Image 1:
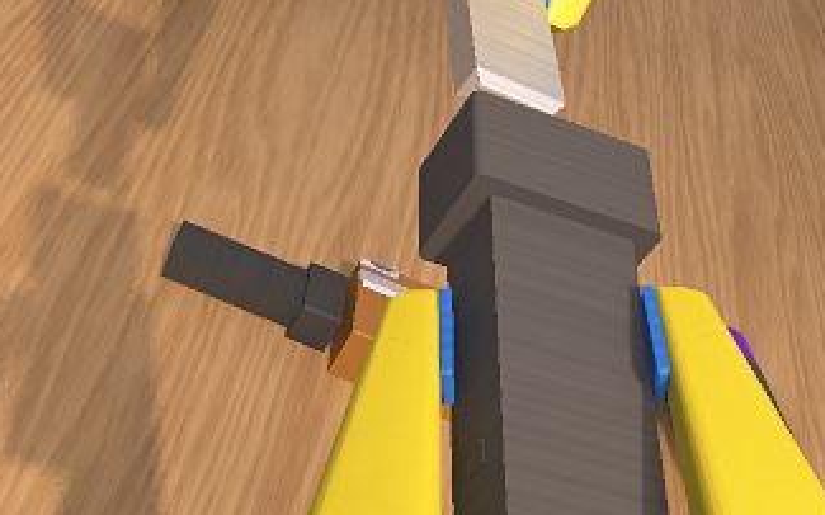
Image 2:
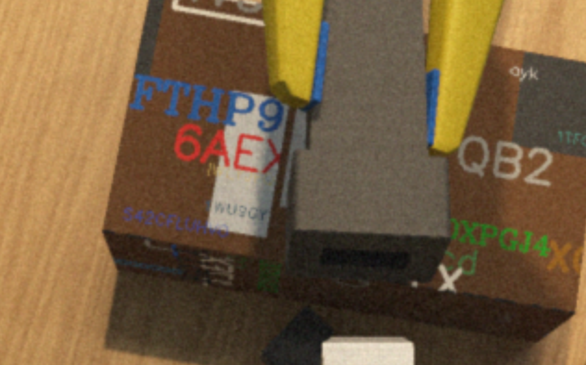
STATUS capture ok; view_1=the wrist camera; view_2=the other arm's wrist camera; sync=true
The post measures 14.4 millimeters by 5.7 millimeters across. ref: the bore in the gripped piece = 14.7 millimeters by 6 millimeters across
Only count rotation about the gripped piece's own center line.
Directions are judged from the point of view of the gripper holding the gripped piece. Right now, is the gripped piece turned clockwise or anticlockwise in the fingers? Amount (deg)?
clockwise, 27°
